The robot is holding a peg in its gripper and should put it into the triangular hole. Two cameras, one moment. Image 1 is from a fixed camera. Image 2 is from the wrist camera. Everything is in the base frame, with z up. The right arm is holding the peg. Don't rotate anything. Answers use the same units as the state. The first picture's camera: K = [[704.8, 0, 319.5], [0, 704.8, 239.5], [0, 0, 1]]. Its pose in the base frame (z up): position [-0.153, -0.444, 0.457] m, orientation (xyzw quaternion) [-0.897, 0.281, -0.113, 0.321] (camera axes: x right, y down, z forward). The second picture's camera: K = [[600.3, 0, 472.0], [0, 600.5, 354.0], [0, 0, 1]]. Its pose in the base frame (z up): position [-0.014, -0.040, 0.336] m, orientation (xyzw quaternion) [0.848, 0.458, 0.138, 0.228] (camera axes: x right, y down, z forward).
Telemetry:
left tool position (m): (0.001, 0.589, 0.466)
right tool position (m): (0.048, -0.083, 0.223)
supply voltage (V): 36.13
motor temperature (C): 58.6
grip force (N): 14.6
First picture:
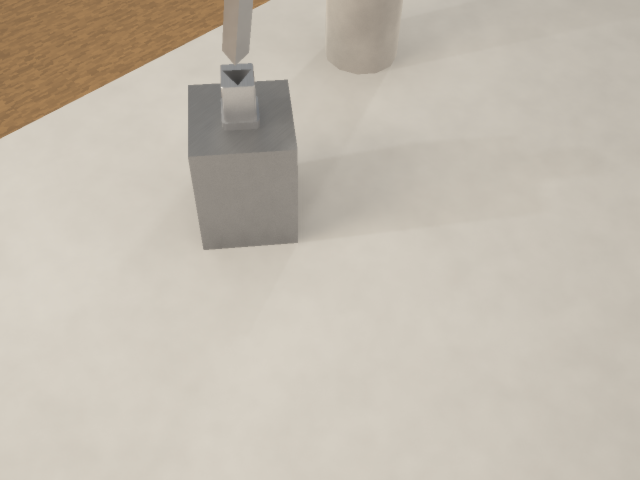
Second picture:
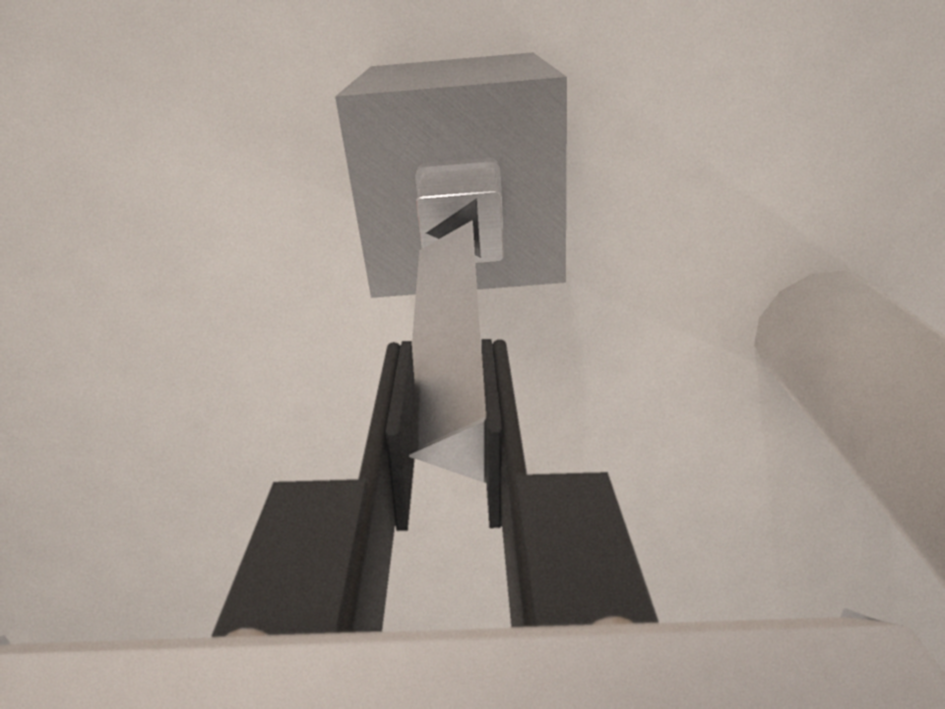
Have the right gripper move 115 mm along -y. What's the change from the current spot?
(0.000, -0.115, 0.000)

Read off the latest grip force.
14.6 N
